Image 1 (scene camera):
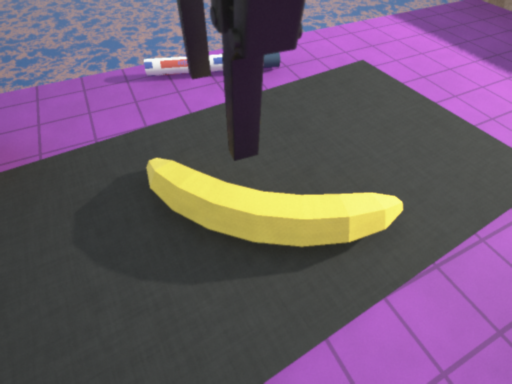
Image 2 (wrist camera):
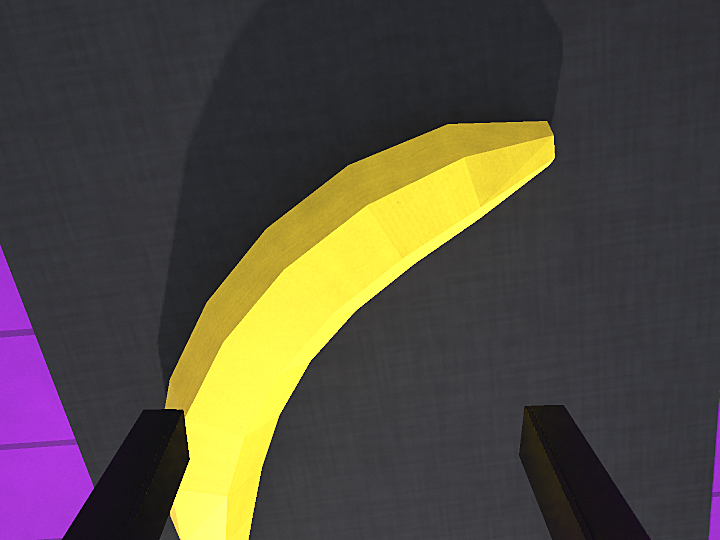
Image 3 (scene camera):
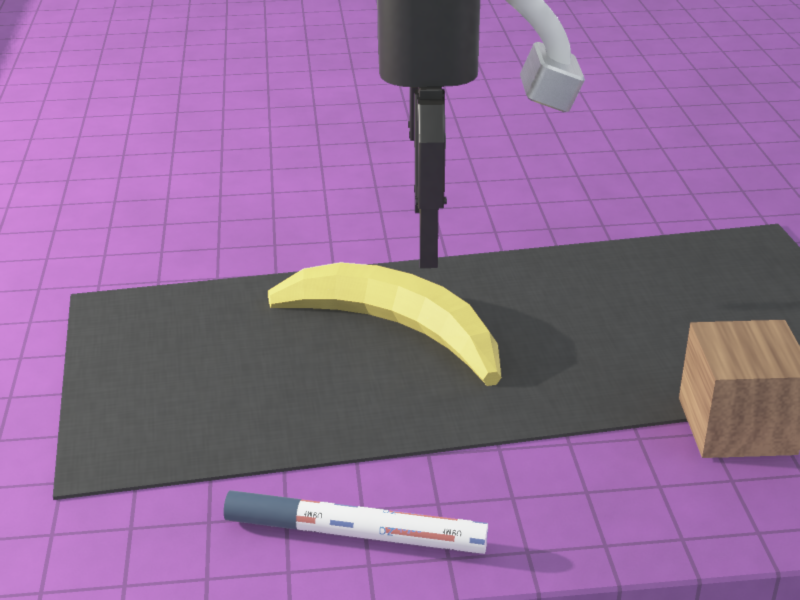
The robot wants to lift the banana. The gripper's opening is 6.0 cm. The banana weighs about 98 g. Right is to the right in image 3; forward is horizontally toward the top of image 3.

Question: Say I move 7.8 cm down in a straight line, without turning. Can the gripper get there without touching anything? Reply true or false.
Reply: false
